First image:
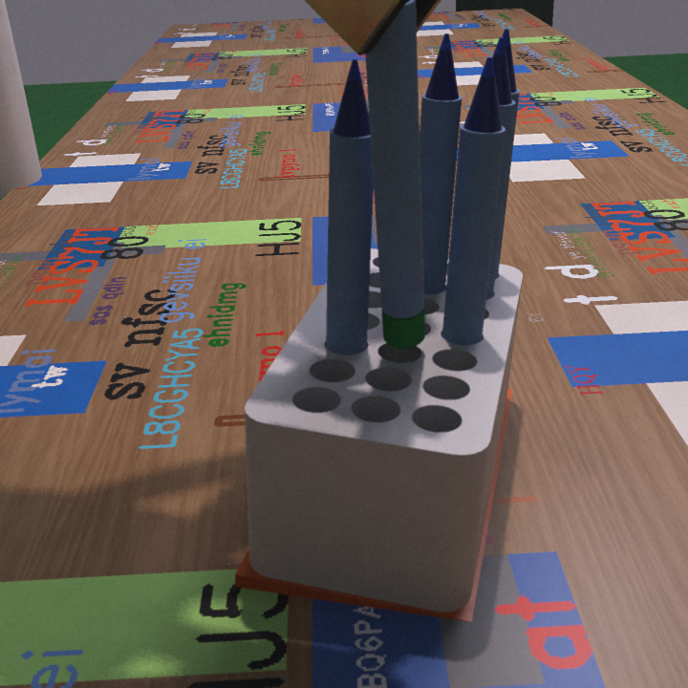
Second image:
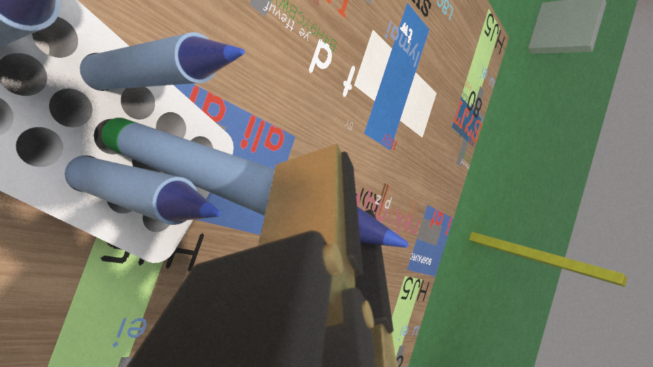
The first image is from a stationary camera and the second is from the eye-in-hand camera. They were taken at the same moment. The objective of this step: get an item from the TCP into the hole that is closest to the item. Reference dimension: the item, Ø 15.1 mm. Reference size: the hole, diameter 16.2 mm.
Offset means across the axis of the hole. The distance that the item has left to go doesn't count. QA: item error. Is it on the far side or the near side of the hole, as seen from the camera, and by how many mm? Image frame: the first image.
Far side, 0.7 mm
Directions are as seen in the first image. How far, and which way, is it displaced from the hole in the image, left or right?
1.3 mm right
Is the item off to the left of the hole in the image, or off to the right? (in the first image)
It's off to the right.
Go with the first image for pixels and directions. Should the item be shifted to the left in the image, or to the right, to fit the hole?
It should be shifted to the left.
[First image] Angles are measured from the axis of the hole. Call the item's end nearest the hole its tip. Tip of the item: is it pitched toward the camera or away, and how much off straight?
Away, 10°
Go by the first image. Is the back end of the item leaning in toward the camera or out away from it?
toward
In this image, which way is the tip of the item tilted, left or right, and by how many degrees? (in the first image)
Right, 5 degrees
